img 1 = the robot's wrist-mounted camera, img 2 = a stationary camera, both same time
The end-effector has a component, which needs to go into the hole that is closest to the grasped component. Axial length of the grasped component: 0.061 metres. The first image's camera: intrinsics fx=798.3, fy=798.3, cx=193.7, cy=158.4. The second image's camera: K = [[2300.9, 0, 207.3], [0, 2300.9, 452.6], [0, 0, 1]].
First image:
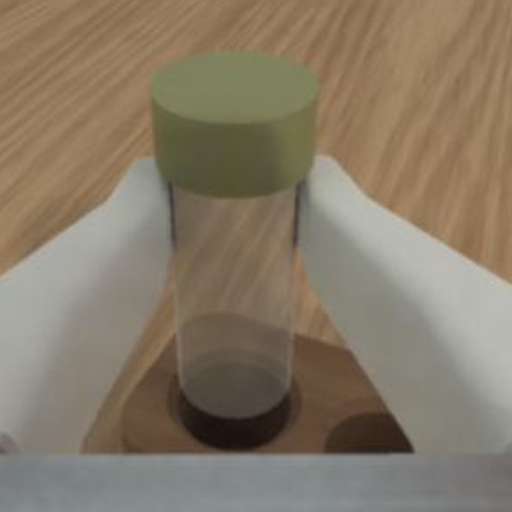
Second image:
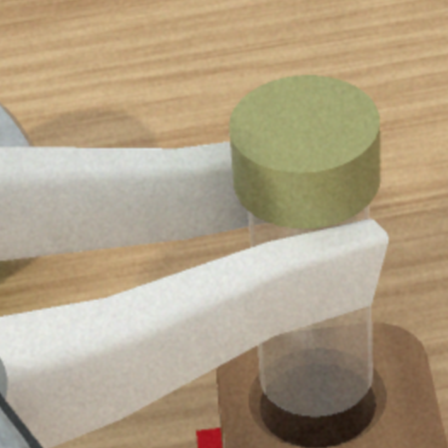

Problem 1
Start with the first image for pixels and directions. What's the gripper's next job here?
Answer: It's lined up and straight, so guide it straight in.
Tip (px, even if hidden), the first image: (234, 377)
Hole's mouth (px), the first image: (233, 397)
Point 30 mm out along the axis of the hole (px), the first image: (233, 274)
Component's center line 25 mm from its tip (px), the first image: (234, 273)
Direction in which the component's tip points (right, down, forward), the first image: [0.03, 0.86, 0.52]
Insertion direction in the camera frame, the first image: [0.03, 0.86, 0.52]
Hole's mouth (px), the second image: (317, 397)
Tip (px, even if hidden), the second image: (316, 378)
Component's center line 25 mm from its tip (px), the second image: (311, 280)
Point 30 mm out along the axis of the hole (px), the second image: (311, 281)
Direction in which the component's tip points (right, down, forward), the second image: [0.07, 0.67, 0.74]
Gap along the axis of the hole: 5 mm
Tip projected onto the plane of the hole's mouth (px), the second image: (317, 398)
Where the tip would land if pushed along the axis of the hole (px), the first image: (234, 397)
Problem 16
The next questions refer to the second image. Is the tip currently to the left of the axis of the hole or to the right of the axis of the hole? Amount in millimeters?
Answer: 0 mm
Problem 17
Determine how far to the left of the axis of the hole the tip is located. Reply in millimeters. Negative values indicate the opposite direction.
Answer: 0
